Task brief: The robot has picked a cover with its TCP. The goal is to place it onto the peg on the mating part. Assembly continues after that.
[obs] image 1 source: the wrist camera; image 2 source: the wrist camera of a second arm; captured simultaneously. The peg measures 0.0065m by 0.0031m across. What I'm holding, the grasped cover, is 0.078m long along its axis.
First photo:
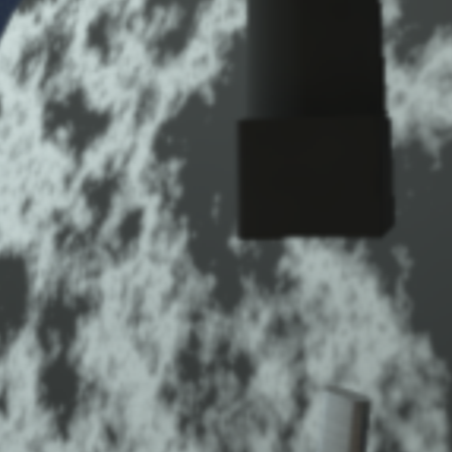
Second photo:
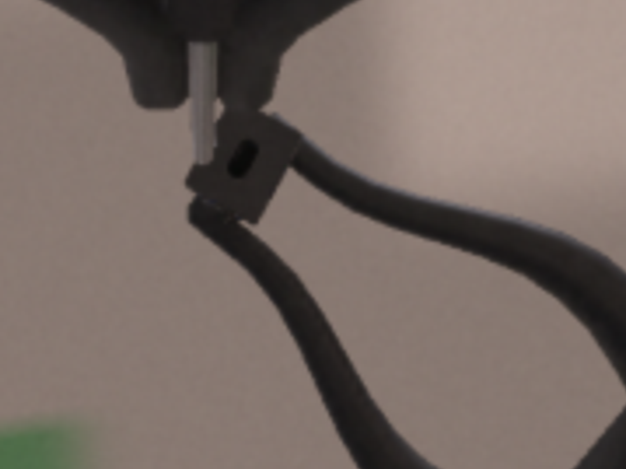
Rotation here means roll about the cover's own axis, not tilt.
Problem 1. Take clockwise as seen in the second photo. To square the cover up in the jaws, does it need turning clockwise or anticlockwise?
clockwise
